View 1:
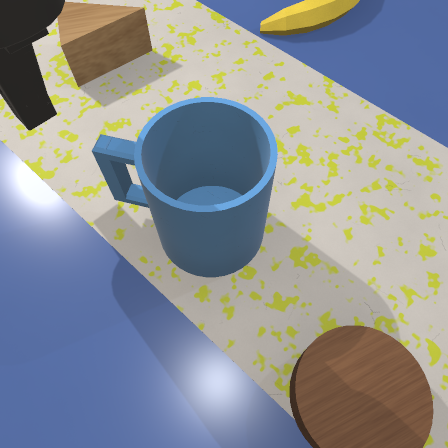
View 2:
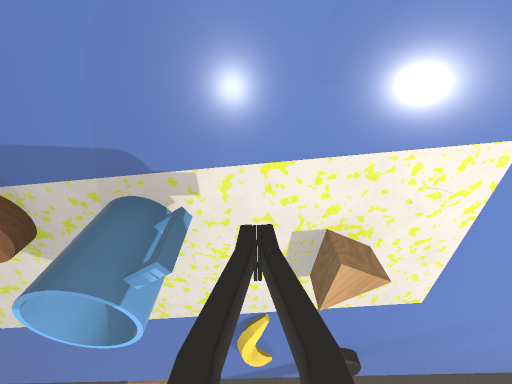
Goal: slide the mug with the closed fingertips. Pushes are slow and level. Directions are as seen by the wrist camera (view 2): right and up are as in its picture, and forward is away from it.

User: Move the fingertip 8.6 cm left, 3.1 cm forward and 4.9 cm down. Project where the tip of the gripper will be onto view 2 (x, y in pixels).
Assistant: [140, 294]

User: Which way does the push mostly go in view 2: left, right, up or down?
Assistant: left

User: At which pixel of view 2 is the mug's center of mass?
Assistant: [128, 255]

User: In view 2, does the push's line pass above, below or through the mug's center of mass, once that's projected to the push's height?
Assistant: Below it

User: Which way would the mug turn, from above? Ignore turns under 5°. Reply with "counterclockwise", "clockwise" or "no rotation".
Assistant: clockwise

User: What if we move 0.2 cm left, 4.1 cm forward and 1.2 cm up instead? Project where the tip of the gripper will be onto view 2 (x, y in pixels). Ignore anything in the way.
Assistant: [253, 210]

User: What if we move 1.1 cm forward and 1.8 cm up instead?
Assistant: [256, 205]

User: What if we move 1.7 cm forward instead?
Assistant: [256, 231]

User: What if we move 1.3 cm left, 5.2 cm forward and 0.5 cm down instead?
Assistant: [241, 229]

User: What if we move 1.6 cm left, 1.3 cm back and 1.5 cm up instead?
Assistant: [226, 213]

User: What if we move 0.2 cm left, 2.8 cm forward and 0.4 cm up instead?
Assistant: [254, 222]

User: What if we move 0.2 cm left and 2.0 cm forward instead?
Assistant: [253, 230]
